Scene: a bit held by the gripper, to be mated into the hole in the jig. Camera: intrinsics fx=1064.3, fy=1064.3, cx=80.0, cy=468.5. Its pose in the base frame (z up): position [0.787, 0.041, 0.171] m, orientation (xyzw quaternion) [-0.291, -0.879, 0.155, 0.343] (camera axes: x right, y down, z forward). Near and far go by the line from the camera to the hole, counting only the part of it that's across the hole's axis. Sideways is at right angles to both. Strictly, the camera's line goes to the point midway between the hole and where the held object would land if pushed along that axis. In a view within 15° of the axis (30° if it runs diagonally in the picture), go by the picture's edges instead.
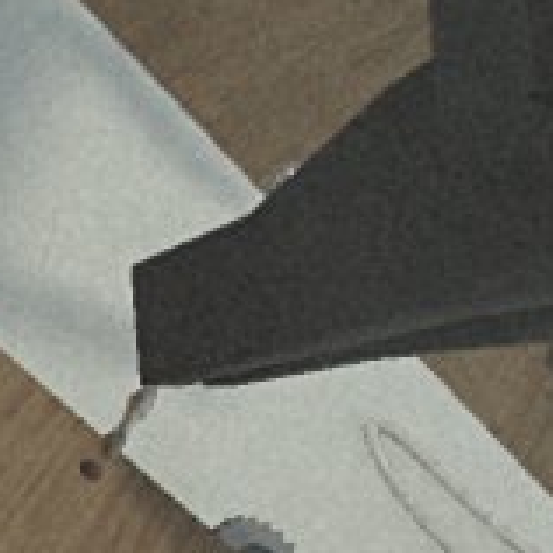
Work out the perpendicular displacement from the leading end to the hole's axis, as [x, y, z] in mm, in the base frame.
[5.0, 1.2, 0.0]
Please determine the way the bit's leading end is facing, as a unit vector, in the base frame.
[0.01, 0.17, -0.99]
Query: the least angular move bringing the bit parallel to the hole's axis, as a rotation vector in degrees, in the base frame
[-10, 1, 0]
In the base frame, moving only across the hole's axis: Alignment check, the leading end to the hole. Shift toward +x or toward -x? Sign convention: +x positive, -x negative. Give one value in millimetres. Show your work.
Move toward the bottom of the picture ≈ 0.7 mm, along [-0.10, 1.00, 0.00]
Move further from the camera ≈ -5.1 mm, along [-1.00, -0.10, 0.00]
x: 0.7 × -0.1 + -5.1 × -1.0 = 5.0 mm
Final answer: 5.0
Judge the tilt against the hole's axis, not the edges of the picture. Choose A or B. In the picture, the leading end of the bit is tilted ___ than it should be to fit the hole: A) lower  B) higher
A
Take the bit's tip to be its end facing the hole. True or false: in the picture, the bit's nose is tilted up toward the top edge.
False
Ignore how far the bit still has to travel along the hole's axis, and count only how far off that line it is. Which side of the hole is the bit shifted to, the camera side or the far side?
The far side, 5.1 mm.
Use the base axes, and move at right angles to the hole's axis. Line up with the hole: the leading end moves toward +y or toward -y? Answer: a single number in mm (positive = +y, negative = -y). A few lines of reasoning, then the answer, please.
Move toward the bottom of the picture ≈ 0.7 mm, along [-0.10, 1.00, 0.00]
Move further from the camera ≈ -5.1 mm, along [-1.00, -0.10, 0.00]
y: 0.7 × 1.0 + -5.1 × -0.1 = 1.2 mm
Final answer: 1.2
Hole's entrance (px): (91, 470)
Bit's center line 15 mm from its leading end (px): (143, 397)
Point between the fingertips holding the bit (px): (186, 326)
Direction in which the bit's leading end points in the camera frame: [-0.41, 0.60, 0.69]
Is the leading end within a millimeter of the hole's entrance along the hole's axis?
Yes
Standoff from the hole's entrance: 0.5 mm
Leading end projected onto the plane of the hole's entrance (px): (104, 453)
